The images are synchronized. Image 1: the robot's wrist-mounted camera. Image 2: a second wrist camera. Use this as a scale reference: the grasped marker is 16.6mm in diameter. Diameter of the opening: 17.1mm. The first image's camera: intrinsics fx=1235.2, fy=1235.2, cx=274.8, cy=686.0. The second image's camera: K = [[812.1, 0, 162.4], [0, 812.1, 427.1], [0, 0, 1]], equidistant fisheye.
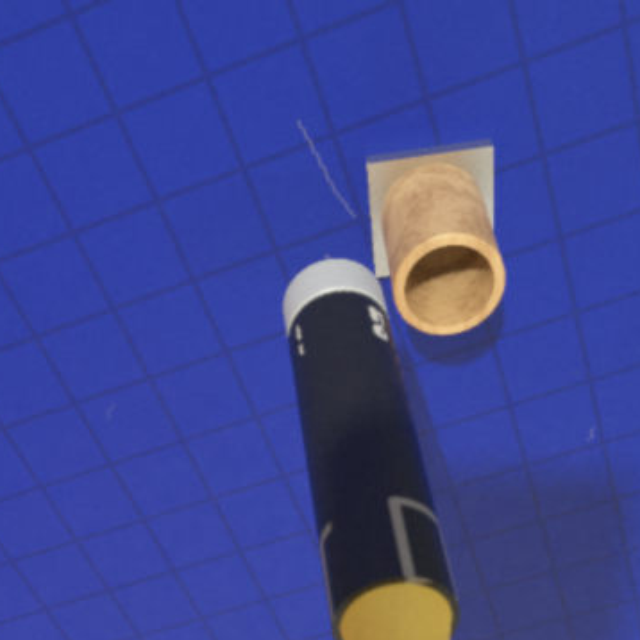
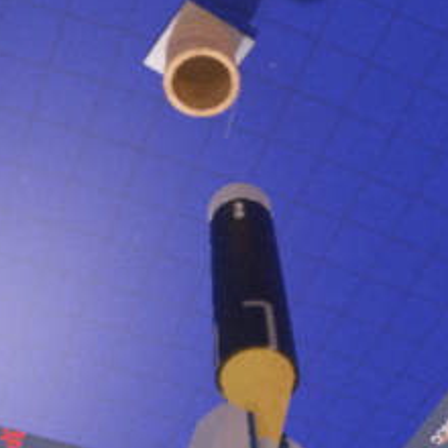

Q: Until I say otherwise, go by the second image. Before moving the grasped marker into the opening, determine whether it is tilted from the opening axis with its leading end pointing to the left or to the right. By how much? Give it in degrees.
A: Right, 0.6°
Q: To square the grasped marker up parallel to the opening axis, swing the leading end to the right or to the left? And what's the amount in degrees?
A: Left, 0.6°
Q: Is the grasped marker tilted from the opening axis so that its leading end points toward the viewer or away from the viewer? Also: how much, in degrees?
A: Away, 3.3°
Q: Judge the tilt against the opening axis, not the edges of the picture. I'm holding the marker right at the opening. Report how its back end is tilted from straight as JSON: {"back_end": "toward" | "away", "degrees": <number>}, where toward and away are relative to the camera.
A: {"back_end": "toward", "degrees": 3.3}
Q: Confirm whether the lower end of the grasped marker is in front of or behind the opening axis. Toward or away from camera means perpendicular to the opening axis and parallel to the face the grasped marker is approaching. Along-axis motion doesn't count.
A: Behind
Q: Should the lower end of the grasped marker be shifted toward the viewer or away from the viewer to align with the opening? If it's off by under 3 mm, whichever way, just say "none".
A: Toward
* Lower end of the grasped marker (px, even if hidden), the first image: [332, 301]
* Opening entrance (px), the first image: [449, 286]
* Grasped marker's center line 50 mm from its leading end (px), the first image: [372, 501]
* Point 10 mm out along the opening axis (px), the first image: [456, 315]
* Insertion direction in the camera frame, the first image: [-0.03, -0.74, 0.67]
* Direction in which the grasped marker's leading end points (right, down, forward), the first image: [-0.08, -0.76, 0.64]
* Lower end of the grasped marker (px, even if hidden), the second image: [239, 209]
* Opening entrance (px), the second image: [201, 83]
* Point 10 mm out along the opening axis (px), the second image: [203, 96]
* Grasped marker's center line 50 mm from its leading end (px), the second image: [250, 312]
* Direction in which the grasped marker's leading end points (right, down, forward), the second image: [0.03, -0.67, 0.75]
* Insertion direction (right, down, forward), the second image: [0.01, -0.71, 0.71]
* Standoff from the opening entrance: 27 mm
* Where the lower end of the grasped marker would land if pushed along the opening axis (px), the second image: [233, 164]
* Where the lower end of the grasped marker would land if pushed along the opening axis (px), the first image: [323, 221]
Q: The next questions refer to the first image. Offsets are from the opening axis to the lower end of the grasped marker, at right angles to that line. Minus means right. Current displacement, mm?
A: 21 mm
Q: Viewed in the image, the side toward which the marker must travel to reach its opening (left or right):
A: Right
